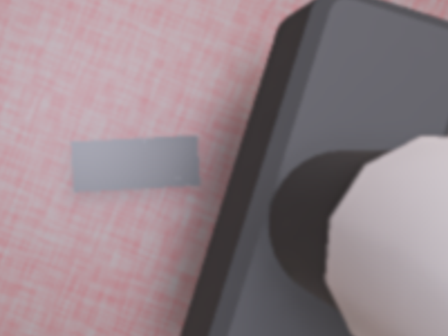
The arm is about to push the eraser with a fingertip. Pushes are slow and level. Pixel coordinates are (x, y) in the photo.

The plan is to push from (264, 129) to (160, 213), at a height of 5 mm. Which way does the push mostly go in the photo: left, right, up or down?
left

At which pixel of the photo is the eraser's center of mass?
(134, 163)

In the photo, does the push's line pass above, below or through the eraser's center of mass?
Below it

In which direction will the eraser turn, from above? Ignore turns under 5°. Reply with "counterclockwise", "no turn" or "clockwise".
clockwise
